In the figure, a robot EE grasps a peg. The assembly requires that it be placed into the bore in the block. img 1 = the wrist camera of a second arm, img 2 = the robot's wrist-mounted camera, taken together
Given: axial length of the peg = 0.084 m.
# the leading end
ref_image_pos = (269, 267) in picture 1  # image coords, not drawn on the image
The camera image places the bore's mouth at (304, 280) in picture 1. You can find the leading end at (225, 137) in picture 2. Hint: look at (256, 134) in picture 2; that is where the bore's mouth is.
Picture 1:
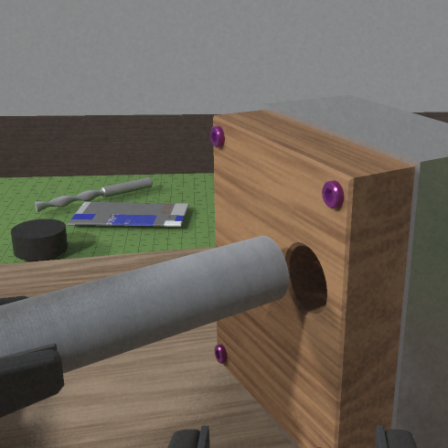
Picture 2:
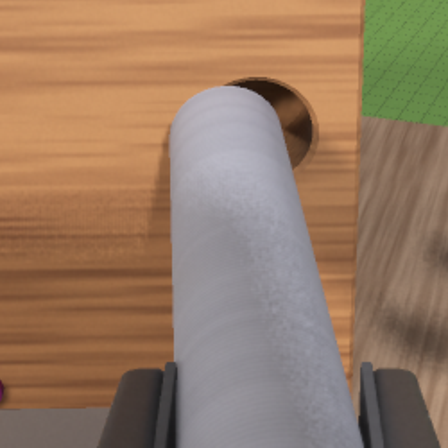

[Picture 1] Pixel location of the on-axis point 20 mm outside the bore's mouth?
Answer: (238, 298)

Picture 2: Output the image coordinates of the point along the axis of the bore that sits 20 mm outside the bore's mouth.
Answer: (257, 195)

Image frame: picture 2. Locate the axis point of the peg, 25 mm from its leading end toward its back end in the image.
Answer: (237, 220)

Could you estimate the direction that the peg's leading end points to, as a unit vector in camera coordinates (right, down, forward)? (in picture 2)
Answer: [-0.10, -0.33, 0.94]

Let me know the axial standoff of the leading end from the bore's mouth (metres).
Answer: 0.008

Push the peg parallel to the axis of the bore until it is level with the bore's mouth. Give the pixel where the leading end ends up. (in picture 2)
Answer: (226, 114)

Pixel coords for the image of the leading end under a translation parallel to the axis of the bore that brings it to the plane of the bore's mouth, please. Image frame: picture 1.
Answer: (295, 261)

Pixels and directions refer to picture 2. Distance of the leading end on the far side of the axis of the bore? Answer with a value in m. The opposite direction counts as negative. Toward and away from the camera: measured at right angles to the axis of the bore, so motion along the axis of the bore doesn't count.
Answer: -0.004

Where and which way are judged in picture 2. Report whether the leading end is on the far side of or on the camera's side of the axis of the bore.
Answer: Camera's side

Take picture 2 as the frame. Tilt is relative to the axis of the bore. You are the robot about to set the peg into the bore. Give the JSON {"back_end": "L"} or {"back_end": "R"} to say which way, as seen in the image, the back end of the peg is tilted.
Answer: {"back_end": "R"}

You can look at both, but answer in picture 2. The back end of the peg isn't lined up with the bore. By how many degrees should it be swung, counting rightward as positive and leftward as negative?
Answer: -5°

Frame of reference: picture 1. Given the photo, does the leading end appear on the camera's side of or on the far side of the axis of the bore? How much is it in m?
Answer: 0.002 m to the far side

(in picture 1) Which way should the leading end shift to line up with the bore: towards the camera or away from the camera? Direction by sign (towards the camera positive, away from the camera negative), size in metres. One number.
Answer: 0.002
